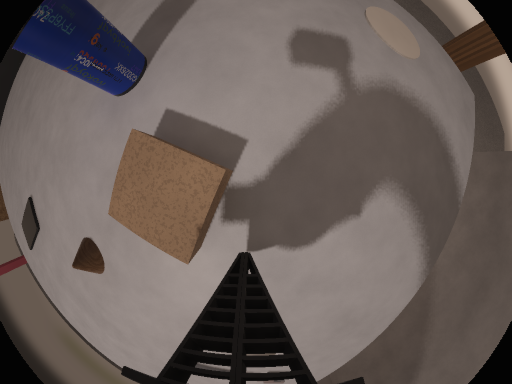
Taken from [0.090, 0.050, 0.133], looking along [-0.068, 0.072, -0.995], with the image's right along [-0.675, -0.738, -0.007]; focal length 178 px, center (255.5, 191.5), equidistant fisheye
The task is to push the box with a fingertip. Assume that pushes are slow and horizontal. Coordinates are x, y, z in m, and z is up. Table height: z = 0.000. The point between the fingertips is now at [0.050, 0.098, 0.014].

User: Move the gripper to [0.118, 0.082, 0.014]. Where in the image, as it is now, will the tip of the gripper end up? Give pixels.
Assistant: [195, 176]

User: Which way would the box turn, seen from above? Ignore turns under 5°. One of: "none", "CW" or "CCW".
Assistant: CCW

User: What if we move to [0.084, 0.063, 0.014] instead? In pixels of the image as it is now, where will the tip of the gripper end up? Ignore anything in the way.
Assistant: [248, 194]

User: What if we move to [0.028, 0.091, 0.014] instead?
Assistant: [272, 272]

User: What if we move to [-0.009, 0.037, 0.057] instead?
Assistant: [378, 283]

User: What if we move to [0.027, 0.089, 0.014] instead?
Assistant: [275, 271]

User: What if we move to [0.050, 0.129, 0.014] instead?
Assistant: [217, 280]

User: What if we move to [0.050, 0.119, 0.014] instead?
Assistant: [225, 274]
